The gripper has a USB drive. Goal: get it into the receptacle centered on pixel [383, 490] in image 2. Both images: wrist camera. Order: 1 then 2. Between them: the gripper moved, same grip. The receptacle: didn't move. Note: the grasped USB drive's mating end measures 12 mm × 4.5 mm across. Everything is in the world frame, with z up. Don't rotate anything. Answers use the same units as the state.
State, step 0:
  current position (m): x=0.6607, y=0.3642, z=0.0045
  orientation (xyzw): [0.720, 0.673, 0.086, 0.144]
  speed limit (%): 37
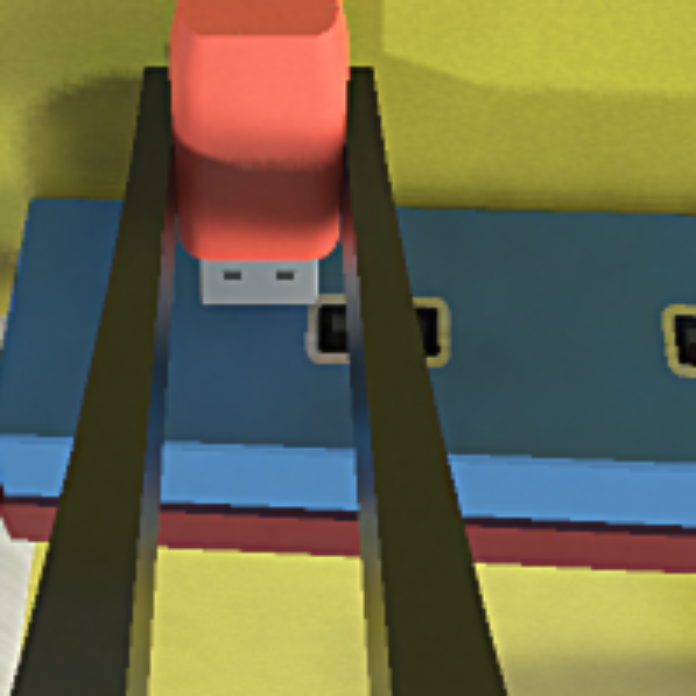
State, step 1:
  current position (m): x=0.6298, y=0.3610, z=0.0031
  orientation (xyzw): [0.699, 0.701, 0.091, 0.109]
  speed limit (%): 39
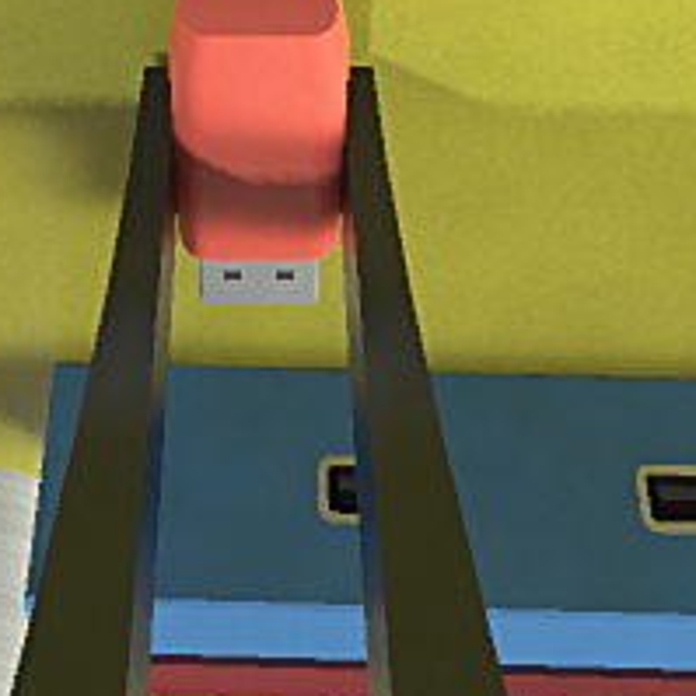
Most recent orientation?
[0.699, 0.701, 0.091, 0.109]
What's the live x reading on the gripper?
0.6298 m
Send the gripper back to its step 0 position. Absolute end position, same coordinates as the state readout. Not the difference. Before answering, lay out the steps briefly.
Now at x=0.6298, y=0.3610, z=0.0031
Move by x=0.0309, y=0.0032, z=0.0014
x: 0.6298 + 0.0309 = 0.6607
y: 0.3610 + 0.0032 = 0.3642
z: 0.0031 + 0.0014 = 0.0045
Answer: x=0.6607, y=0.3642, z=0.0045
